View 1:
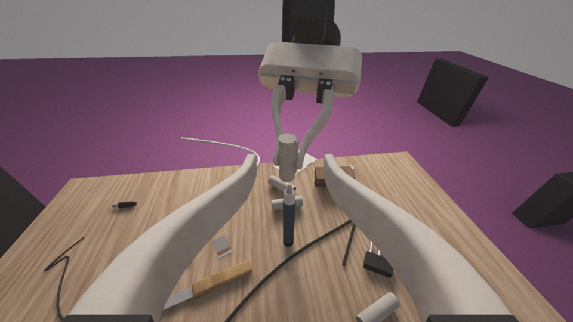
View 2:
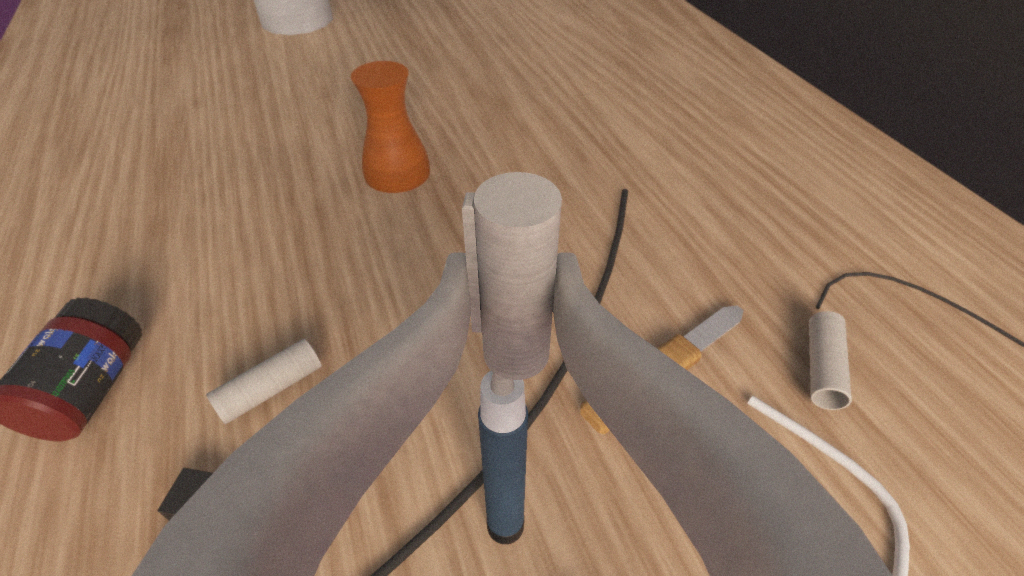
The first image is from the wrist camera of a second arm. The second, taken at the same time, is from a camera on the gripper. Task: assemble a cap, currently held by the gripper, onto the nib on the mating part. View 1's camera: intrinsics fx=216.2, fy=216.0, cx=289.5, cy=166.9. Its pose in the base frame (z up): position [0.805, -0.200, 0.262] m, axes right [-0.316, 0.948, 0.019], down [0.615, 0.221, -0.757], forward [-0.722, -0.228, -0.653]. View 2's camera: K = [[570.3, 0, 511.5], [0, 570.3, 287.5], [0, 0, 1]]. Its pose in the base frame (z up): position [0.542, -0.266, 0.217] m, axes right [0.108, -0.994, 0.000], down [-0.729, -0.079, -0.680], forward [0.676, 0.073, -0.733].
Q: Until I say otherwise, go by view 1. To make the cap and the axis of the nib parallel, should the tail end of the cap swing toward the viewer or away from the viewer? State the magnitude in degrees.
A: 0 deg
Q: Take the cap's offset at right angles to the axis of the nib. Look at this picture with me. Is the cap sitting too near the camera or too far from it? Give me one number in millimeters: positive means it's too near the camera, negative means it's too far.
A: -3.9 mm
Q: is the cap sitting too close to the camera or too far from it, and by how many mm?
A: too far from the camera, 3.9 mm
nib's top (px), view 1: (289, 185)
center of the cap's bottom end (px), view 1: (286, 177)
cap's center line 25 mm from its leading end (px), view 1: (287, 160)
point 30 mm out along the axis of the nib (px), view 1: (290, 166)
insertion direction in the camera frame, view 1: [-0.02, 0.76, 0.65]
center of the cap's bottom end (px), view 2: (516, 352)
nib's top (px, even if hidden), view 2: (502, 365)
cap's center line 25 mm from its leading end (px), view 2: (516, 290)
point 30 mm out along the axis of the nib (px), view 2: (500, 296)
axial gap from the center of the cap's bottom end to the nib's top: 10.4 mm
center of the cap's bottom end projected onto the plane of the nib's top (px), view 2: (516, 374)
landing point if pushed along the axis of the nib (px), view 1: (286, 183)
